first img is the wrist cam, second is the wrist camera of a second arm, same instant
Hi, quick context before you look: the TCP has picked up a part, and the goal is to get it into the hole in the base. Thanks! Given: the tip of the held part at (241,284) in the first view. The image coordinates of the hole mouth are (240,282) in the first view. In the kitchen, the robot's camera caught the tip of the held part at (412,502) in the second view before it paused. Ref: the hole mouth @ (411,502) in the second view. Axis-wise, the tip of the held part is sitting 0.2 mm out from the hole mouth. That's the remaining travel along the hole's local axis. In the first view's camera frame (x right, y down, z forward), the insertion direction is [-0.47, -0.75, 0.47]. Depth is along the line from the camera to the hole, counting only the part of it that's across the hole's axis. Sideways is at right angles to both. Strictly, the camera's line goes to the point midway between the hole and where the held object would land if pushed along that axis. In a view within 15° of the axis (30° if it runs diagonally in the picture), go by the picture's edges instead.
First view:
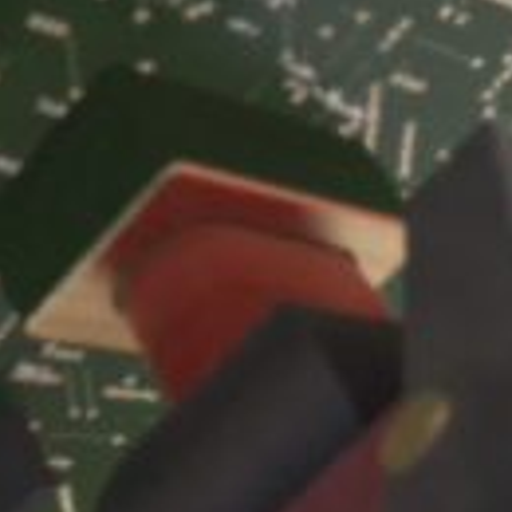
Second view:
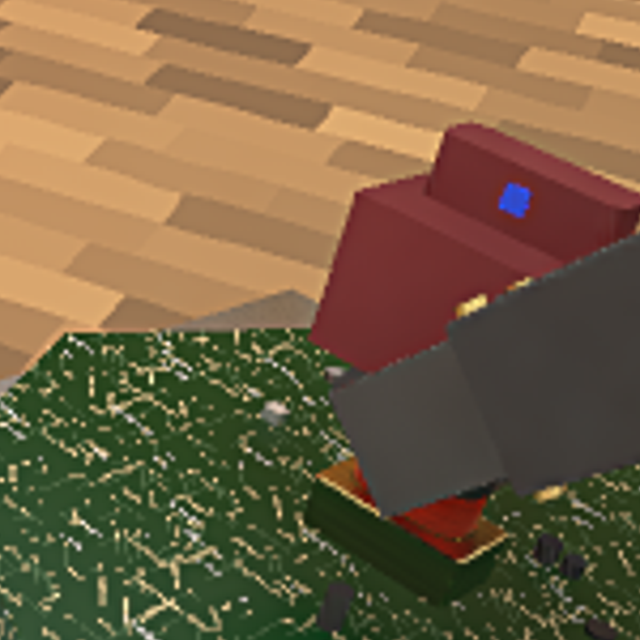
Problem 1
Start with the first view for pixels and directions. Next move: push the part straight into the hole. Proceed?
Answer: Yes. It's lined up and straight, so push it straight in.
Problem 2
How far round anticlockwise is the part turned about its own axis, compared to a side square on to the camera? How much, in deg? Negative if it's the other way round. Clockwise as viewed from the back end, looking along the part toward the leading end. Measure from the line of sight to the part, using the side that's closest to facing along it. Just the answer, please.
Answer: 28
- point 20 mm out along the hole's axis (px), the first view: (366,486)
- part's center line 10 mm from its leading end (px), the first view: (302,382)
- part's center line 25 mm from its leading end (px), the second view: (457,386)
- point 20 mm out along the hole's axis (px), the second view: (447,411)
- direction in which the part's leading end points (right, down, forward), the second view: [-0.19, 0.82, 0.55]
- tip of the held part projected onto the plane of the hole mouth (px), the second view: (411,502)
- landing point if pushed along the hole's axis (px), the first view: (240,282)
